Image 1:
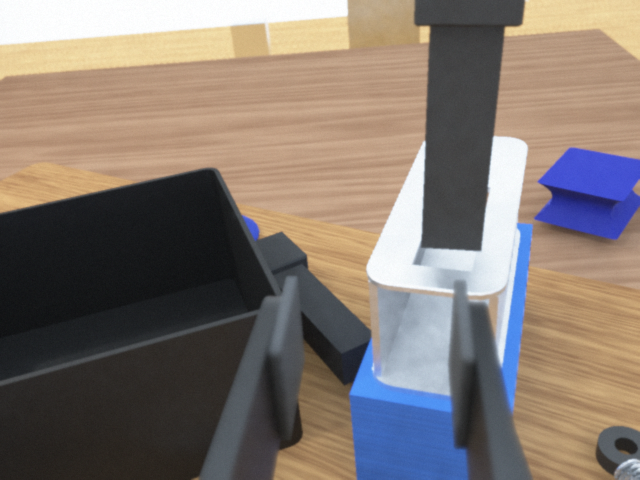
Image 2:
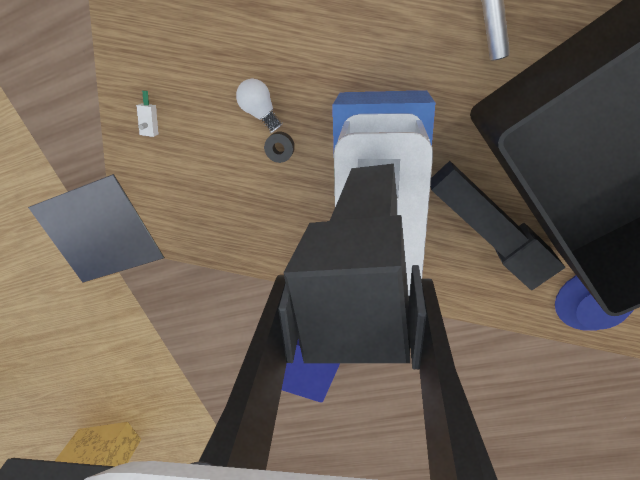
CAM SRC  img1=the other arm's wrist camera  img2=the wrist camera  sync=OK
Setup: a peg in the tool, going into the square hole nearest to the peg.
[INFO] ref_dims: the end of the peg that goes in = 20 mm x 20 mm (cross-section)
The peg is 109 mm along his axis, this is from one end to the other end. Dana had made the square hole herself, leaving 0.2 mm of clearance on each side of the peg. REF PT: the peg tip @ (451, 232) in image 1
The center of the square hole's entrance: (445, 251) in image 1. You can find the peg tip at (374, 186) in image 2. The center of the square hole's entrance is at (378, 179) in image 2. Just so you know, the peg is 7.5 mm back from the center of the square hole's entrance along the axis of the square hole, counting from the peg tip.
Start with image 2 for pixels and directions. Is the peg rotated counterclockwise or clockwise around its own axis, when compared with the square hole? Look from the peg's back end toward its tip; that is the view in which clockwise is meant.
counterclockwise
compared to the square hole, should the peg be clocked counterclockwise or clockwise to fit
clockwise
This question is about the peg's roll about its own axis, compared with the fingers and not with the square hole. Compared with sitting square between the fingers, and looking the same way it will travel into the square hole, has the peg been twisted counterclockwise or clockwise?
counterclockwise
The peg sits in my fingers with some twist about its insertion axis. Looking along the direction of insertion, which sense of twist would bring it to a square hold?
Clockwise
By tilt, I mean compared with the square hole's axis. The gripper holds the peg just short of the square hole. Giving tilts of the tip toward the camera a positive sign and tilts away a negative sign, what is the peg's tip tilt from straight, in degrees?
-3°
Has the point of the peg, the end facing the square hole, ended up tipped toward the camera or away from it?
Away from it
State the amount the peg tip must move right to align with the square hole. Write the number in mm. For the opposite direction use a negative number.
1.7
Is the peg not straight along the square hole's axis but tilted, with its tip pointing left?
no
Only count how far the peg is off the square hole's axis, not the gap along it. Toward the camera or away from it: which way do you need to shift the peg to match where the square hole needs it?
Toward
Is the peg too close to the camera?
No.
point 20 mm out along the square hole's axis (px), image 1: (446, 202)
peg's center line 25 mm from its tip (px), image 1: (456, 169)
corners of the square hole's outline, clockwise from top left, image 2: (357, 159), (400, 158), (398, 198), (357, 198)
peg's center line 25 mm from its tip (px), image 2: (371, 204)
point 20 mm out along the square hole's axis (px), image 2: (378, 193)
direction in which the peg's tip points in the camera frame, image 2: [0.18, -0.42, 0.89]
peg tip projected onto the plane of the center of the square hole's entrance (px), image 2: (374, 180)
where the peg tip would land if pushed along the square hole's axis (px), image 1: (451, 250)
